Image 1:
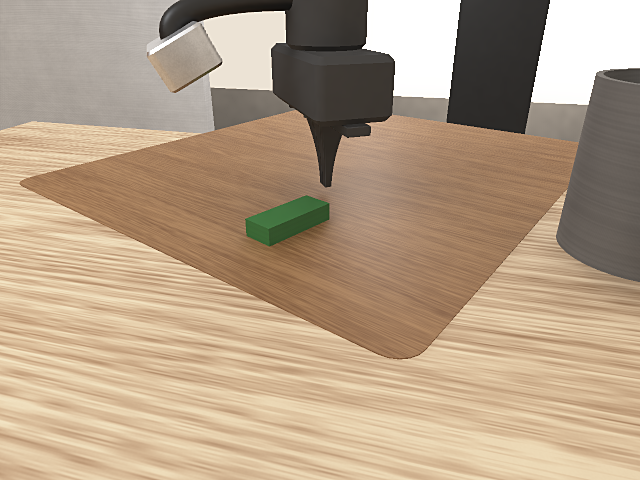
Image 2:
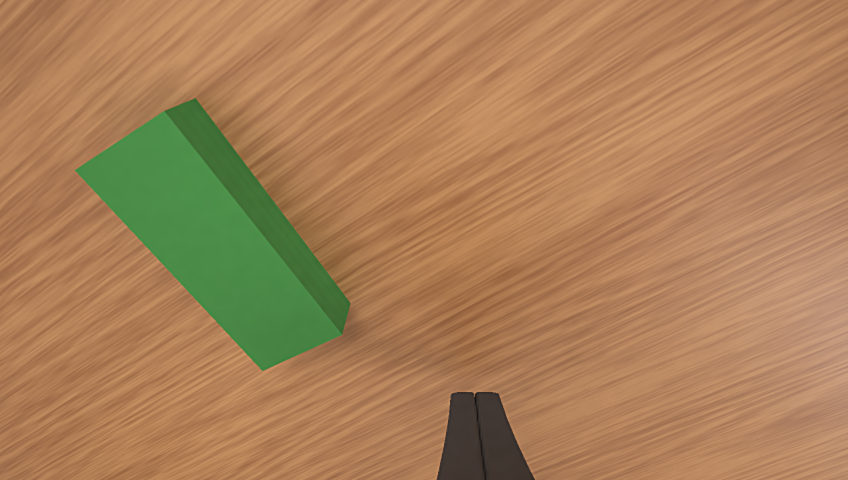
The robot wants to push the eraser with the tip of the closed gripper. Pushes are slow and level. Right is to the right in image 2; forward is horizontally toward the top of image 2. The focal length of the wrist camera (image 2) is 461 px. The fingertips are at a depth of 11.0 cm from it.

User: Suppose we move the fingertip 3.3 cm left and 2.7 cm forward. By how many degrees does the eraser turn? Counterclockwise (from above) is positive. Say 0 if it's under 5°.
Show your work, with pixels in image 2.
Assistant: The push goes from [474, 398] to [323, 304].
In image 2, it goes mostly left.
The center of mass is at [231, 245].
The push's line passes through the center of mass.
Pushing left, through the center of mass, slides it with almost no turn.
Answer: 0
